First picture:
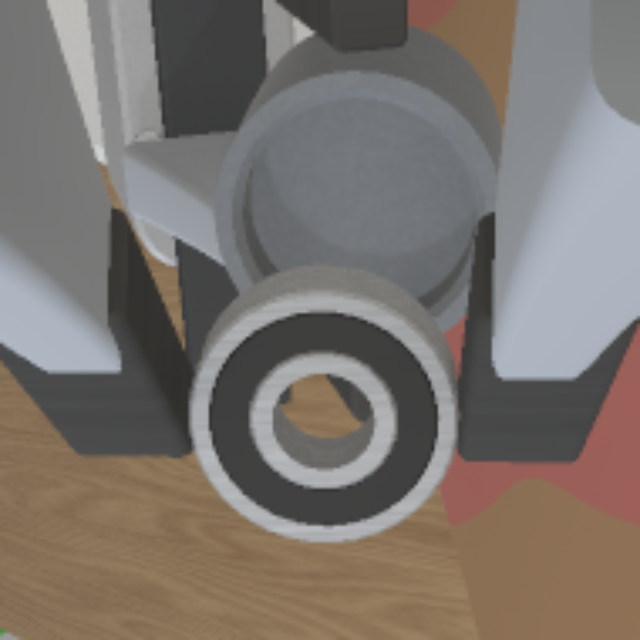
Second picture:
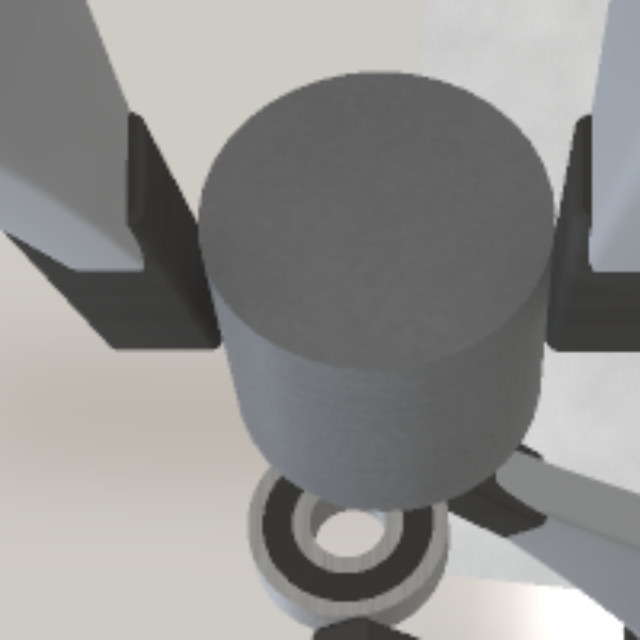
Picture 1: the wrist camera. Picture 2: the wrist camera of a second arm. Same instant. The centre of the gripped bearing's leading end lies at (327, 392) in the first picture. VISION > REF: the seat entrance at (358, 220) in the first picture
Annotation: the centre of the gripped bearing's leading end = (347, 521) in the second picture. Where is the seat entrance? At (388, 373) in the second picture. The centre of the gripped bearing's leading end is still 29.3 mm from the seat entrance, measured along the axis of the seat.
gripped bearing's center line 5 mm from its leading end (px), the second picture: (351, 539)
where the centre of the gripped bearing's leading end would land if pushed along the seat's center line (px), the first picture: (352, 276)
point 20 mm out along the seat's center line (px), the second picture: (396, 474)
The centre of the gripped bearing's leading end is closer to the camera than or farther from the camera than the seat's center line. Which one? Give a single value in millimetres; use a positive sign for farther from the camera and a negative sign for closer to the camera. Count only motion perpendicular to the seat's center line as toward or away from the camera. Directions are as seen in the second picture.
-0.2
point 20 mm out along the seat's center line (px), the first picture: (342, 290)
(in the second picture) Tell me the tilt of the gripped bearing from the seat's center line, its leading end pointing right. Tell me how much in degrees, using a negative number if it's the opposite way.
0
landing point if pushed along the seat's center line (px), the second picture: (328, 381)
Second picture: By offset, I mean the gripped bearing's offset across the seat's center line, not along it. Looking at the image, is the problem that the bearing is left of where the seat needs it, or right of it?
It's left of it.
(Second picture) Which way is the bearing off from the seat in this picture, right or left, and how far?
Left, 5.4 mm
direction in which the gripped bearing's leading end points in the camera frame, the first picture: [0.02, -0.50, 0.87]
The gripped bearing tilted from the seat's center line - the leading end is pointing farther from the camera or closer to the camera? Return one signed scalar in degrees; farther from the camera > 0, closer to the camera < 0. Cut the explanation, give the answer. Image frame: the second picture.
-2
